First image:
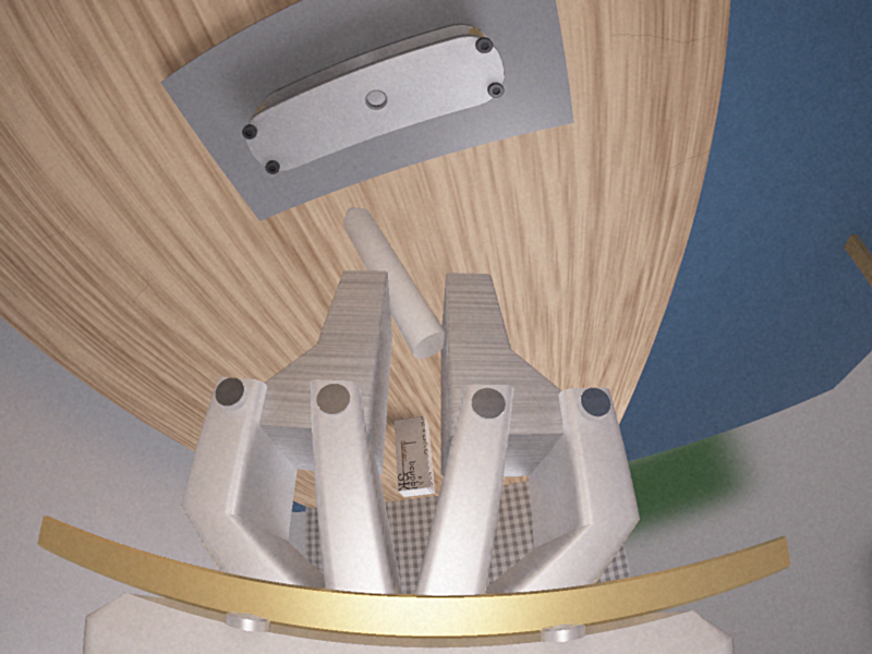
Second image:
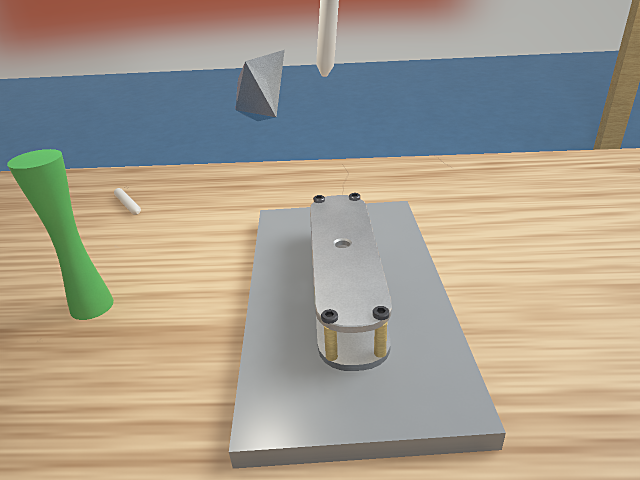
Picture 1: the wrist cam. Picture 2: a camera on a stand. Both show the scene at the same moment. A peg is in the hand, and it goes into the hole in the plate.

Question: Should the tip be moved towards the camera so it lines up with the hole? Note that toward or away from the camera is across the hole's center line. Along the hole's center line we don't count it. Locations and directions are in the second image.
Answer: No
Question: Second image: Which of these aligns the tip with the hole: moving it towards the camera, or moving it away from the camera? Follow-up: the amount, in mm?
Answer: Away, 3 mm
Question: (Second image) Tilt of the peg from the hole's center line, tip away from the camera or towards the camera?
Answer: Towards
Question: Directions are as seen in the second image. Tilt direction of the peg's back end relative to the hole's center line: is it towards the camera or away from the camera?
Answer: Away
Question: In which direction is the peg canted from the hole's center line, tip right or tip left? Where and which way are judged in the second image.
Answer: Left
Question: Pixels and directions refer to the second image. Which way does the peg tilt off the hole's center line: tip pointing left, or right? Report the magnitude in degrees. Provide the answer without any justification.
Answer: Left, 6.5°
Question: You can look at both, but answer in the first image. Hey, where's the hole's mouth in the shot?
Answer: (376, 100)
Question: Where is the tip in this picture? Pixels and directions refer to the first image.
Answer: (351, 210)
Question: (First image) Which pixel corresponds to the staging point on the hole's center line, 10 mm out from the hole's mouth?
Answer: (375, 109)
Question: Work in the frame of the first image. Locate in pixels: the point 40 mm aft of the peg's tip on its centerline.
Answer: (425, 337)
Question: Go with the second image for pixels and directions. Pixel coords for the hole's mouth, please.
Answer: (342, 243)
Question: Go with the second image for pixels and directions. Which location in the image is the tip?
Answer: (324, 76)
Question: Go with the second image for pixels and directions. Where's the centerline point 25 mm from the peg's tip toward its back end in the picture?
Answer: (329, 7)
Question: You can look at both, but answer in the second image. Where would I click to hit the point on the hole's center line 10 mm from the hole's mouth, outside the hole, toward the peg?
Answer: (341, 225)
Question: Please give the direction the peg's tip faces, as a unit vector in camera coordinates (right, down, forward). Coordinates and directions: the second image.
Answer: [-0.07, 0.98, 0.19]
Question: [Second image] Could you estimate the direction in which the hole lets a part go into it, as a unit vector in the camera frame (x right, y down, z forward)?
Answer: [0.05, 0.85, 0.53]
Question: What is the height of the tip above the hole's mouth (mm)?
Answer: 79 mm
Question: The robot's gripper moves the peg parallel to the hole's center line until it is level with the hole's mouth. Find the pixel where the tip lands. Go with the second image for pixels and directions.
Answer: (331, 246)
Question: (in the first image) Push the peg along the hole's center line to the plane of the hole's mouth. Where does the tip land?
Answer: (365, 91)
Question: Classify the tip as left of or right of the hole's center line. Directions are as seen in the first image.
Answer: Left
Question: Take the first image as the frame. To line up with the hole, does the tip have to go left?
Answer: No
